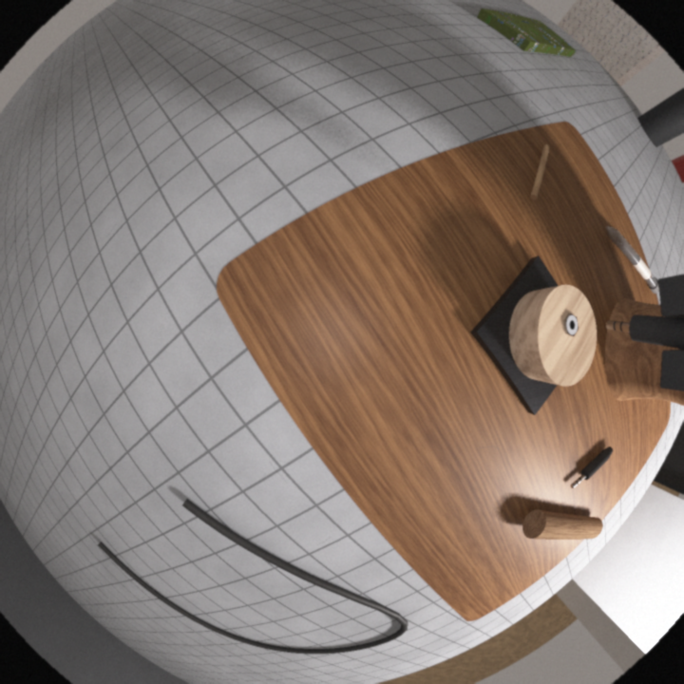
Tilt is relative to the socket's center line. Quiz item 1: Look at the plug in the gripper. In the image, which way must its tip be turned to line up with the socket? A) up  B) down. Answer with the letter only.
B
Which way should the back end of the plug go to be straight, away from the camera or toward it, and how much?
Away from the camera, 5.7 degrees.
